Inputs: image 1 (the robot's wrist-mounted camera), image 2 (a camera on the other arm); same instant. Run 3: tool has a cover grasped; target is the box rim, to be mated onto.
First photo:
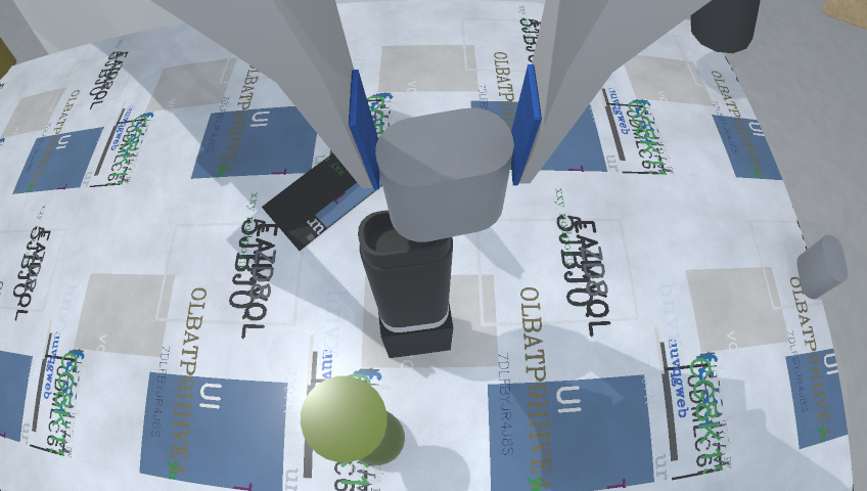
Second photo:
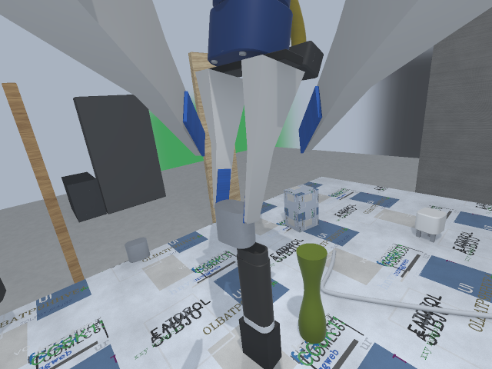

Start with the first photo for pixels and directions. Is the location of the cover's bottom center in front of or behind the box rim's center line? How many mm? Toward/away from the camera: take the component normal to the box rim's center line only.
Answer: behind, 5.5 mm
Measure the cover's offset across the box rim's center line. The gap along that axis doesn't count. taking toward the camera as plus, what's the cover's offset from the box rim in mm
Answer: -5.5 mm
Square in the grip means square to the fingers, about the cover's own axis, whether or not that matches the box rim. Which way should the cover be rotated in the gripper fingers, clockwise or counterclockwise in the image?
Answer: Clockwise
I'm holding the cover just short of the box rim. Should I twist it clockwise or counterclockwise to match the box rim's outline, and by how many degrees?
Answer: Clockwise, 3 degrees.
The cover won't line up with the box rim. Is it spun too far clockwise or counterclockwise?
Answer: It's spun 3° too far counterclockwise.
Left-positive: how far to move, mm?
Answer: 14.1 mm
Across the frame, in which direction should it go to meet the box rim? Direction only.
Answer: left
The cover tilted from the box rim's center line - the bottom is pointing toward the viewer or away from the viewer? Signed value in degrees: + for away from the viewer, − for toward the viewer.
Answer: 1
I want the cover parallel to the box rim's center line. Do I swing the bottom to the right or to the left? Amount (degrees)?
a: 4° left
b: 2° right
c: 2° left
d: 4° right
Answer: c
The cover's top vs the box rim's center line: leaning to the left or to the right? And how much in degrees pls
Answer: left, 2°
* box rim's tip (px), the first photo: (404, 229)
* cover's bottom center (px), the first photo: (446, 205)
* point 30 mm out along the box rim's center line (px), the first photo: (398, 178)
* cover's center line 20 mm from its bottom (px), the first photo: (445, 171)
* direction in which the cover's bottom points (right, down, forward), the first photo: [0.03, 0.42, 0.90]
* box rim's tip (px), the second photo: (251, 246)
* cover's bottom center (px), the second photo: (236, 239)
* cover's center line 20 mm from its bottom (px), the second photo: (234, 219)
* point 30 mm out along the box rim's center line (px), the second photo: (248, 216)
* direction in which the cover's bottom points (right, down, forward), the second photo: [0.05, 0.95, 0.31]
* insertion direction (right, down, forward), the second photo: [0.09, 0.95, 0.30]
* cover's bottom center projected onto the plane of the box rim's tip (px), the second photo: (236, 244)
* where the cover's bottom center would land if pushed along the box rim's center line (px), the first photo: (446, 213)
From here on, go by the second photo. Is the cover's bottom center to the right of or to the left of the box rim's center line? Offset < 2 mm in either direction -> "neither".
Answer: left
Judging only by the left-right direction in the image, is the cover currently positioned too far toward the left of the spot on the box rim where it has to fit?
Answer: Yes
